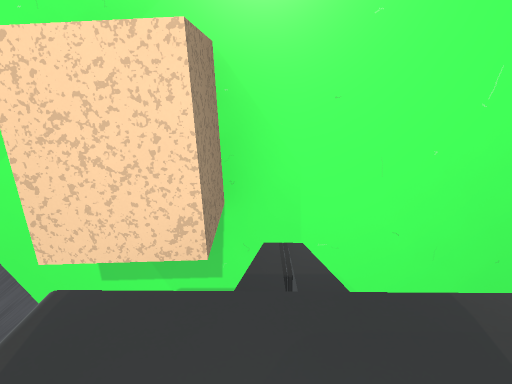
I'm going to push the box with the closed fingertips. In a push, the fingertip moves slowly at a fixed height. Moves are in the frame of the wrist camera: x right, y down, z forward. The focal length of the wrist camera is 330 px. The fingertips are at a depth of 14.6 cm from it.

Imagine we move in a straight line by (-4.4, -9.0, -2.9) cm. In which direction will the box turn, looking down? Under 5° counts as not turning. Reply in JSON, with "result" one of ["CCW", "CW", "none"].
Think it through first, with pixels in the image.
The push goes from (282, 249) to (165, 8).
In the image, it goes mostly up.
The center of mass is at (134, 140).
The push's line passes right of the center of mass.
Pushing up, right of the center of mass, turns it counterclockwise.
Answer: {"result": "CCW"}

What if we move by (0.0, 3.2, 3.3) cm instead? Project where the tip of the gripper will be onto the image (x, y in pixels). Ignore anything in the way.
(277, 297)

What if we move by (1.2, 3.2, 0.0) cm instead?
(310, 322)
